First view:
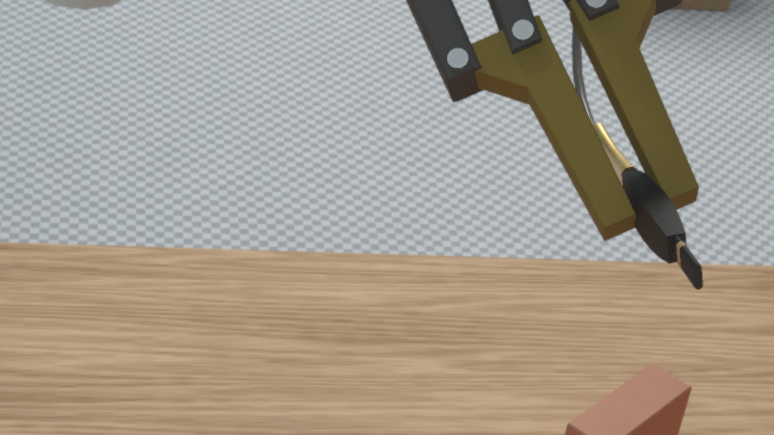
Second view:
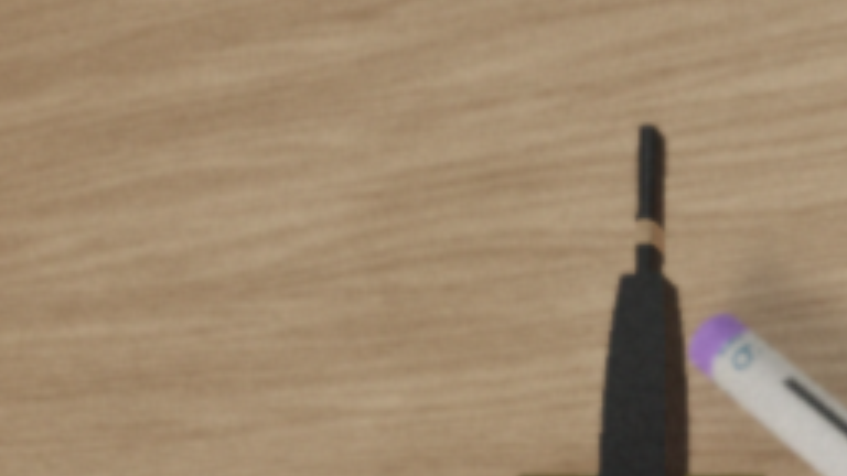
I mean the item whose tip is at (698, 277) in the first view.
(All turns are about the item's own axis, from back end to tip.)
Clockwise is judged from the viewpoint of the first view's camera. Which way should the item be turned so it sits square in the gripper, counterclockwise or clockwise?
Counterclockwise
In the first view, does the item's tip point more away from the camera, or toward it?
Toward
